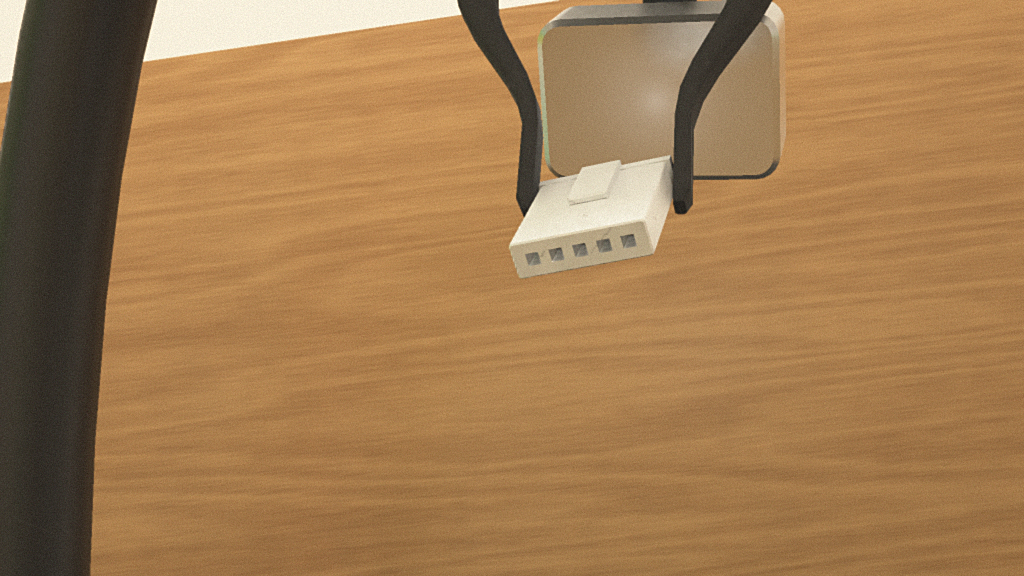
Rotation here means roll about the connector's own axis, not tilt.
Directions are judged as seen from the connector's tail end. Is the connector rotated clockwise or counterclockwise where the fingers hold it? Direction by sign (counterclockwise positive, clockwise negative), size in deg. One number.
-10
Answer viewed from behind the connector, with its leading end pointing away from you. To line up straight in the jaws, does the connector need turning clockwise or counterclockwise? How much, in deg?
10° counterclockwise
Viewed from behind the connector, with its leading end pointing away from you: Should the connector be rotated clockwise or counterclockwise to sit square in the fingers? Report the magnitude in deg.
10° counterclockwise
